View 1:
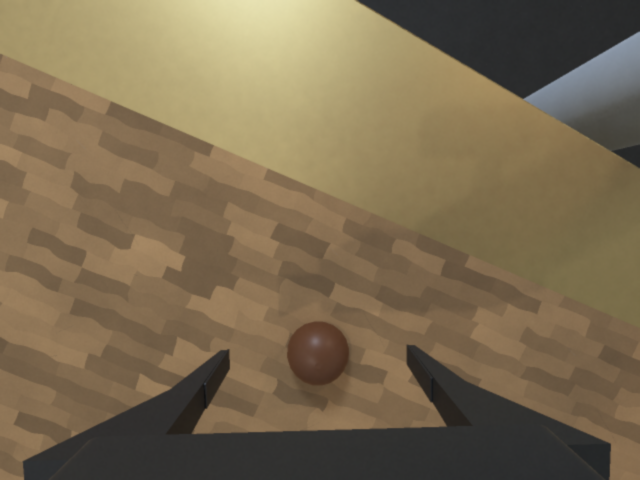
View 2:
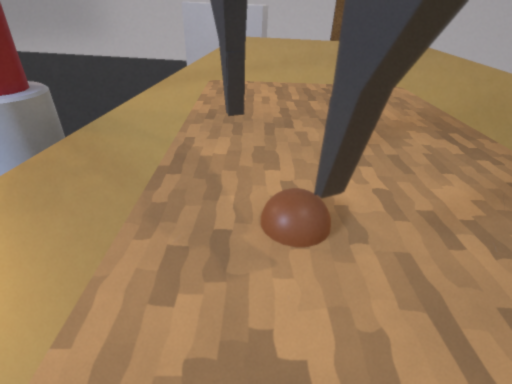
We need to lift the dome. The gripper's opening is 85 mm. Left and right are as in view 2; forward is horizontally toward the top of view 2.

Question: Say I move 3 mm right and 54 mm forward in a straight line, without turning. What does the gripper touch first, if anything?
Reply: Nothing
